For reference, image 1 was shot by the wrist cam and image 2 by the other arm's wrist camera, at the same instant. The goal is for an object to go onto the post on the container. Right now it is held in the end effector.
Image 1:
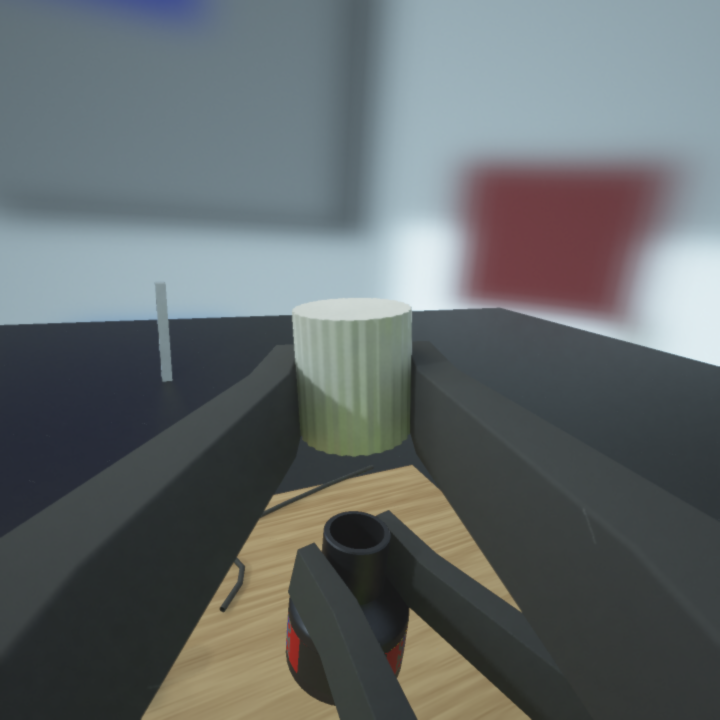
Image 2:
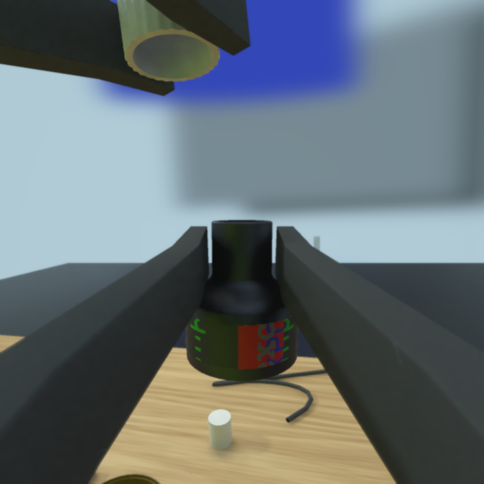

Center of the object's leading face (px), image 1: (355, 428)
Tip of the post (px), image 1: (357, 530)
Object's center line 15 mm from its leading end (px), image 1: (353, 369)
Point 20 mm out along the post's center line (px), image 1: (363, 475)
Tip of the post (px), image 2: (241, 221)
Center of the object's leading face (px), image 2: (173, 59)
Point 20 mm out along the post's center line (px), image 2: (241, 163)
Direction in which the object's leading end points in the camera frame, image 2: [0.11, 0.99, 0.07]
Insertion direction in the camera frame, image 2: [0.00, 0.99, 0.12]
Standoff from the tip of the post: 46.9 mm
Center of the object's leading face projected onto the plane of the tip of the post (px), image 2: (178, 223)
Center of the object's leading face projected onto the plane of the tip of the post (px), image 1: (339, 587)

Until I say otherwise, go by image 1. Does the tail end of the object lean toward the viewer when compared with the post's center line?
Yes

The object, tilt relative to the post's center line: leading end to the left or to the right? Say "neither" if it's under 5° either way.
Right

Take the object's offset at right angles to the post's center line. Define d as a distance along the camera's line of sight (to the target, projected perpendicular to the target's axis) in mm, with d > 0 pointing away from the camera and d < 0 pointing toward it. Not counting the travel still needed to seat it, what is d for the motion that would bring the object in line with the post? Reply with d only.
25.0
